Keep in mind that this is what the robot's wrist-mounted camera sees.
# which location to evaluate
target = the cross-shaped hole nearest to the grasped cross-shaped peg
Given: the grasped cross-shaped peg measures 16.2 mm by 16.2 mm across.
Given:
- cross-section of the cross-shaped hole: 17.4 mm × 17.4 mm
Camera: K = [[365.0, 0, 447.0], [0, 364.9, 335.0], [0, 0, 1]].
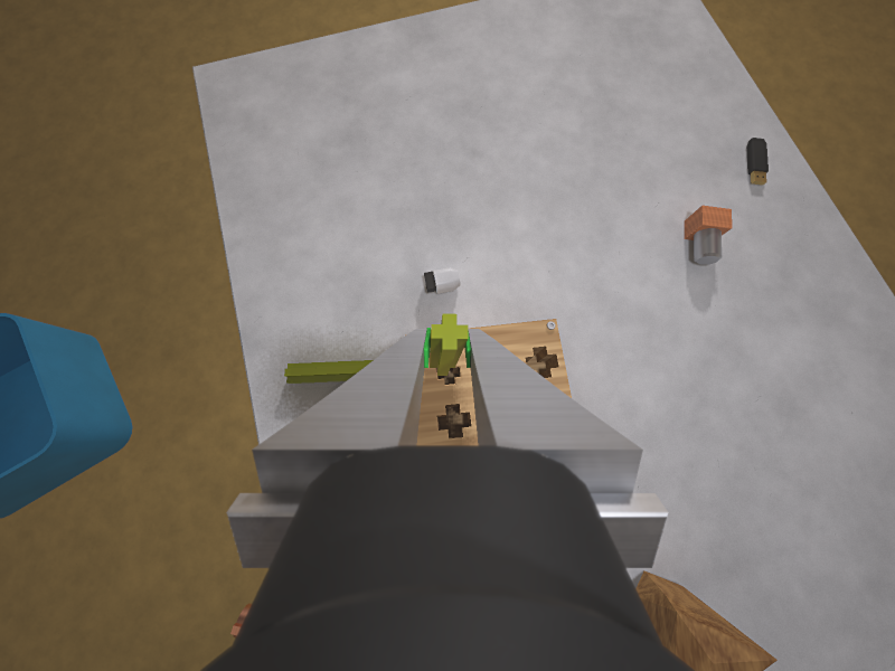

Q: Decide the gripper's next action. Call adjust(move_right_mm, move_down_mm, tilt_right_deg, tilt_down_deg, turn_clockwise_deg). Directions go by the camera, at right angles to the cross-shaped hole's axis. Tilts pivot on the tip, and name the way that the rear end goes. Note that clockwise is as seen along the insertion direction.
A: adjust(4.2, -0.4, -3, 0, -6)

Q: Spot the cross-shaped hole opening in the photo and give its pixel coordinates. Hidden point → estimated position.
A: (448, 372)

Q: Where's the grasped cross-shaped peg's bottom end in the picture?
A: (442, 363)

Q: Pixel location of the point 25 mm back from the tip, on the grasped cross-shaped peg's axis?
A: (444, 355)

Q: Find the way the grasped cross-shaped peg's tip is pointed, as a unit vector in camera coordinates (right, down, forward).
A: [-0.06, 0.25, 0.97]

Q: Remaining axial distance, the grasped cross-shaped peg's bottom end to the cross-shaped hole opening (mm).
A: Can't tell exactly from nearly end-on: probably 38 to 67 mm. A side view would settle it.

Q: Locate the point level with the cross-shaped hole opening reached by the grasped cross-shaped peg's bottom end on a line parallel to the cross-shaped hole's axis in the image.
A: (443, 373)

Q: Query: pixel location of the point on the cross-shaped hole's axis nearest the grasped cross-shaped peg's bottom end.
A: (448, 362)
